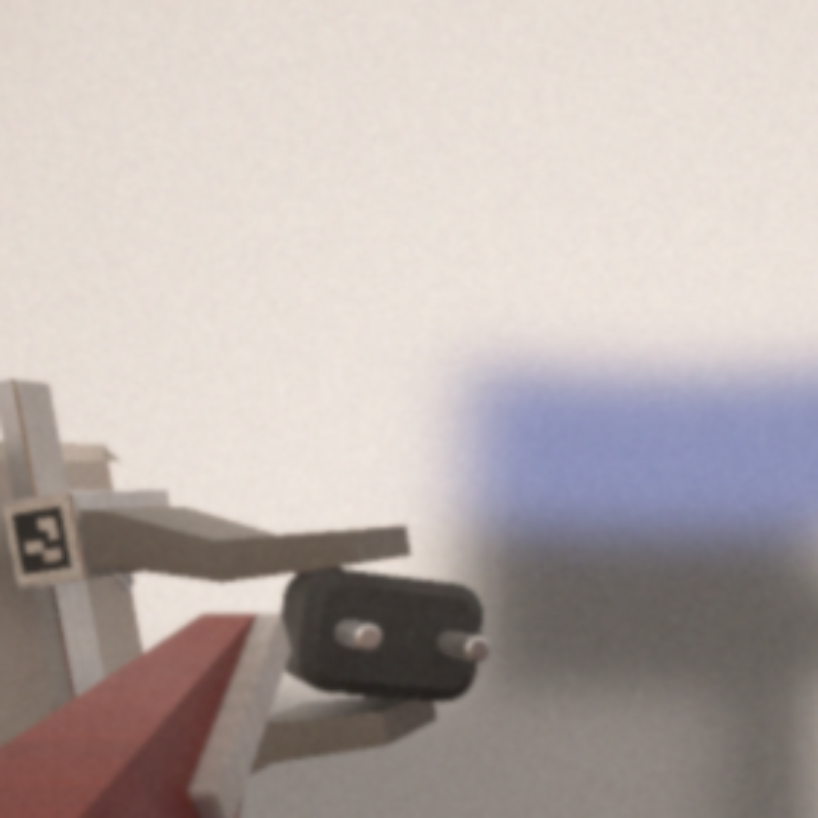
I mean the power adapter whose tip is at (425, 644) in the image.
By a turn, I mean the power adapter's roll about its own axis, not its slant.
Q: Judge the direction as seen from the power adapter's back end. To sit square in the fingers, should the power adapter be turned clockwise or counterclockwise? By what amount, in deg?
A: clockwise, 16°

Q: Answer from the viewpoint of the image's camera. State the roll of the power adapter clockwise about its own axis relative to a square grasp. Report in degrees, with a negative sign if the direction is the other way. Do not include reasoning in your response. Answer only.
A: +16

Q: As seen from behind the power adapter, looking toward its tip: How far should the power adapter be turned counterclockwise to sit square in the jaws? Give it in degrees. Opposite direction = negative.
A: -16

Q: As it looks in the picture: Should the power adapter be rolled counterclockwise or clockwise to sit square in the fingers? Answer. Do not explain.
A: counterclockwise
